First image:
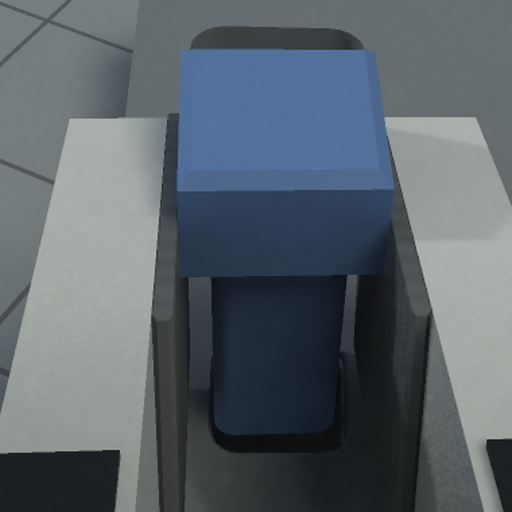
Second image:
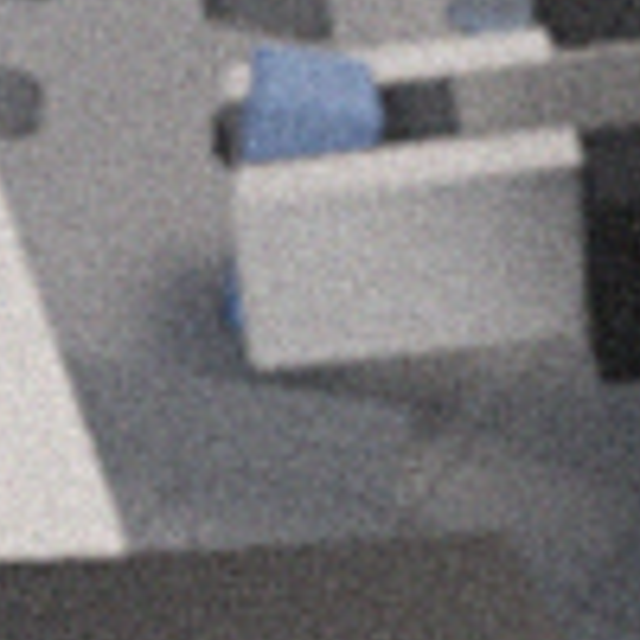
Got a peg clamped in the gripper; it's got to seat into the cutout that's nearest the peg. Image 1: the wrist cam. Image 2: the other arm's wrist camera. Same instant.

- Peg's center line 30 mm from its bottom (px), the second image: (311, 109)

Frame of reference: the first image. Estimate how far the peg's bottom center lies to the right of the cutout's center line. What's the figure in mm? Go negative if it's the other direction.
-1

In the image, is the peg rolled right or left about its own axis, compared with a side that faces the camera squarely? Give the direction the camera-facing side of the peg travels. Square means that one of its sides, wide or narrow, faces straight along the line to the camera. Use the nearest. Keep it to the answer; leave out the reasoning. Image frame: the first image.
Right
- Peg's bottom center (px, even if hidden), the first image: (272, 387)
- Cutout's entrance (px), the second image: (270, 310)
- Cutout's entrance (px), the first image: (279, 393)
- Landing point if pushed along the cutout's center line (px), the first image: (272, 388)
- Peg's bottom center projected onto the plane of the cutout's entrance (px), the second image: (266, 312)

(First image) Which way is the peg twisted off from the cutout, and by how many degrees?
Counterclockwise, 2°

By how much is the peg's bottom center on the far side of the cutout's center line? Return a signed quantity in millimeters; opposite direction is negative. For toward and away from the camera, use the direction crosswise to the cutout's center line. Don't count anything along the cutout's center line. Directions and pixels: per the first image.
1

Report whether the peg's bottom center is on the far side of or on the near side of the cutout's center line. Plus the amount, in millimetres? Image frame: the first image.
Far side, 1 mm
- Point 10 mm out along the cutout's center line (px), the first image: (282, 325)
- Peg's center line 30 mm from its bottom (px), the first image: (281, 151)
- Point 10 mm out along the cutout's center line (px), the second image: (285, 245)

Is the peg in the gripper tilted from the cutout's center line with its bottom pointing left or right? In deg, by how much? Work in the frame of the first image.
0 degrees
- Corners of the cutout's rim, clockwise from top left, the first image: (214, 339), (343, 340), (349, 450), (210, 450)
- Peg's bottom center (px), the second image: (266, 311)
